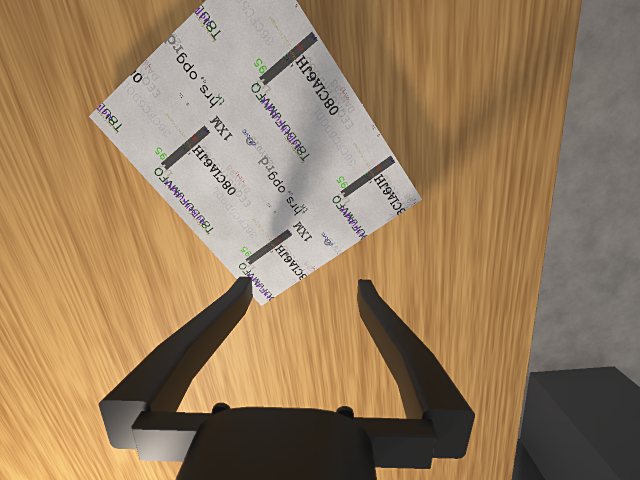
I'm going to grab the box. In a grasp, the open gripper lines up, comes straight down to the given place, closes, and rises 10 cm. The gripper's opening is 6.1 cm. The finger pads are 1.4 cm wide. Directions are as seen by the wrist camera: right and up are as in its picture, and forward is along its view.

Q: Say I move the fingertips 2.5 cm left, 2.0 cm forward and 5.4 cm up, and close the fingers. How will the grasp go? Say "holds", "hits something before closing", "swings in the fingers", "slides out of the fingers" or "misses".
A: hits something before closing

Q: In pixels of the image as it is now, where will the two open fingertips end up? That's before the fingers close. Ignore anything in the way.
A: (221, 198) and (315, 200)

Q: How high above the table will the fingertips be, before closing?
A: 0.6 cm
